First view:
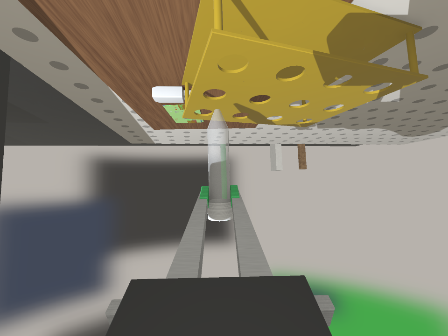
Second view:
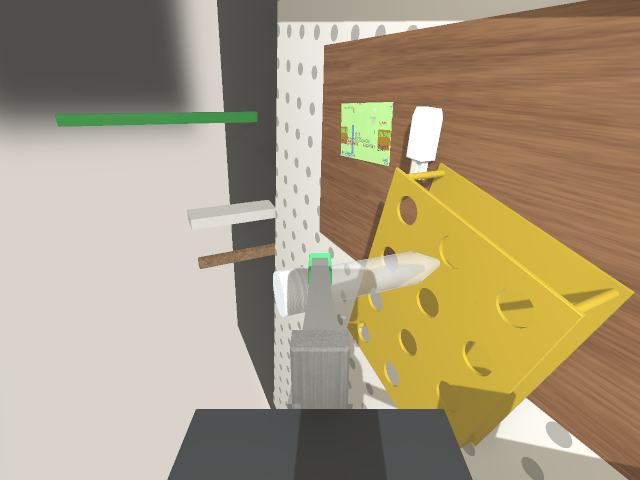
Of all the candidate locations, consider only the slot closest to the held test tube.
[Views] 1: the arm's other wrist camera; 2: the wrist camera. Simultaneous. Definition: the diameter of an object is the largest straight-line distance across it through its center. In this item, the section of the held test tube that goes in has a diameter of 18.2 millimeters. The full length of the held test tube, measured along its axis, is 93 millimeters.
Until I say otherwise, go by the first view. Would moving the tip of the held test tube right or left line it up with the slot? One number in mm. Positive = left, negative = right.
2.0

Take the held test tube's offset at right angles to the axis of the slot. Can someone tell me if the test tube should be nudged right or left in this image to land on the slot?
It should be nudged left.

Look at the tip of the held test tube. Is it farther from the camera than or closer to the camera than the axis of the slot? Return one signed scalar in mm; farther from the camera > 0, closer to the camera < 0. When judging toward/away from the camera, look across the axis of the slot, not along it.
-3.7

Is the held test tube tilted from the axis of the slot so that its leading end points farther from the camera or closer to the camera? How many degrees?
5° closer

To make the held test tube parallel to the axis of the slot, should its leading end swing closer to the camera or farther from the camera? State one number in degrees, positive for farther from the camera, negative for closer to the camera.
5
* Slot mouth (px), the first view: (214, 94)
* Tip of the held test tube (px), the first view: (217, 109)
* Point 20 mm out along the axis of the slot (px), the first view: (215, 116)
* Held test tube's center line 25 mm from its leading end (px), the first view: (218, 138)
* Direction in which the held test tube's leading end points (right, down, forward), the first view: [-0.03, -1.00, 0.00]
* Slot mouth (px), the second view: (452, 252)
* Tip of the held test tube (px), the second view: (437, 262)
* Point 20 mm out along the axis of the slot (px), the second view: (427, 258)
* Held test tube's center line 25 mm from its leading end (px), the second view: (400, 270)
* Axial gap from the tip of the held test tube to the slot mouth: 15.4 mm
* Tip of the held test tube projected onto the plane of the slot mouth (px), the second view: (456, 257)
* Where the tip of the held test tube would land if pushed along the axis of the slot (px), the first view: (216, 92)

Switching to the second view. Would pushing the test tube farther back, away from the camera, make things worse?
No

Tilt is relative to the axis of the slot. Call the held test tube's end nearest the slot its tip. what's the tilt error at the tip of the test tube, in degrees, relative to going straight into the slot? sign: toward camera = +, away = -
+4°
